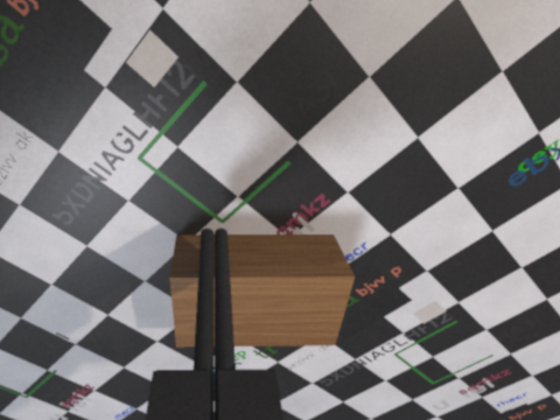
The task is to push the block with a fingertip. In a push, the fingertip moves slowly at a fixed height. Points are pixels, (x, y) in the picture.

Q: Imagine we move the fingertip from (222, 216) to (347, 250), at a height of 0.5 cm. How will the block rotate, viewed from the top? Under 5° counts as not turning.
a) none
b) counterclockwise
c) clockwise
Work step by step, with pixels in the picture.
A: In the picture, it goes mostly right.
The center of mass is at (255, 290). Projected to the push's height, it's at (253, 275).
The push's line passes above the center of mass.
Pushing right, above the center of mass, turns it clockwise.
Answer: c
